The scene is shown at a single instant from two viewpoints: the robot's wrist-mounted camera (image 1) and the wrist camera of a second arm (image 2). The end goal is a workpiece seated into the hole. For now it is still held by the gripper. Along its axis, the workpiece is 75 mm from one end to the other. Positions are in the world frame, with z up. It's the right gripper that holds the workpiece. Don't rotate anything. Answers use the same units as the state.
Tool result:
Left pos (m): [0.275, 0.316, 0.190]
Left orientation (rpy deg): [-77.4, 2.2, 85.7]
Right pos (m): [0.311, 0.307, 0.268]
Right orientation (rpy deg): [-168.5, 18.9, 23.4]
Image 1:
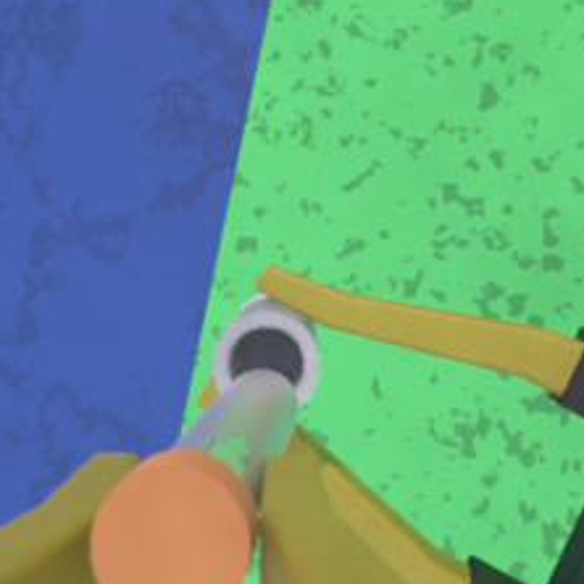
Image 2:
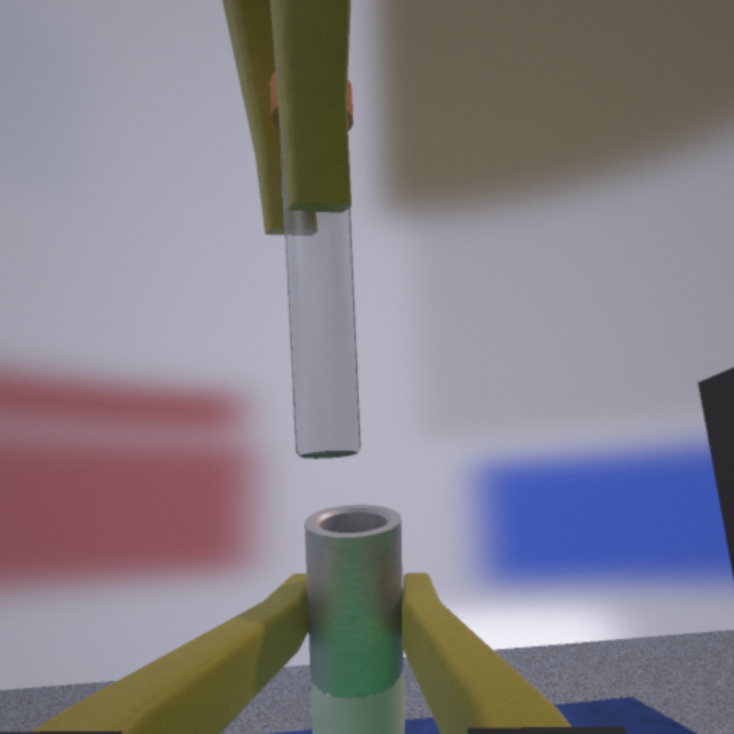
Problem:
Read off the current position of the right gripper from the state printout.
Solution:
[0.311, 0.307, 0.268]
